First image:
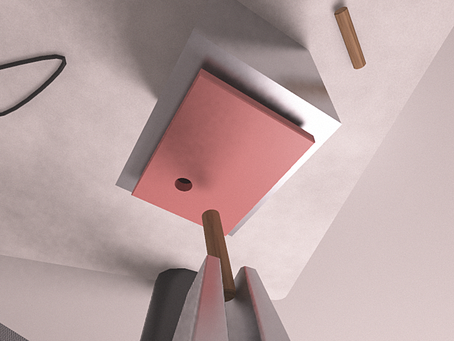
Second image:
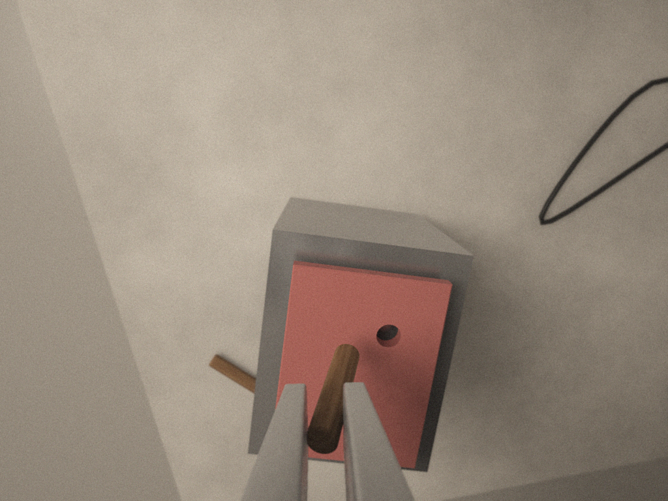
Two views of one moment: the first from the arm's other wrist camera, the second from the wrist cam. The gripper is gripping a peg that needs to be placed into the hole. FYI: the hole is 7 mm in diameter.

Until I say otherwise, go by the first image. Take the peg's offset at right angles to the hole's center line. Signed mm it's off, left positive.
-12 mm
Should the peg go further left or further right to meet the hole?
left
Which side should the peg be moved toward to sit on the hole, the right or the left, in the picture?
left
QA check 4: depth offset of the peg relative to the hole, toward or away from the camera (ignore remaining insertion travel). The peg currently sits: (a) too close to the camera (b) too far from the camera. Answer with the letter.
b
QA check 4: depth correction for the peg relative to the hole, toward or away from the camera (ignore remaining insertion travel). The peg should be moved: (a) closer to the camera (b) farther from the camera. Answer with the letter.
a
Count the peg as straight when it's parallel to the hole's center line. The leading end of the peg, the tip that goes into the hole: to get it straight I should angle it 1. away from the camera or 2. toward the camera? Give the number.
2
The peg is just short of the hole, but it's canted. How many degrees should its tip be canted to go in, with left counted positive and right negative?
-13°
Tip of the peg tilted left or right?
Left
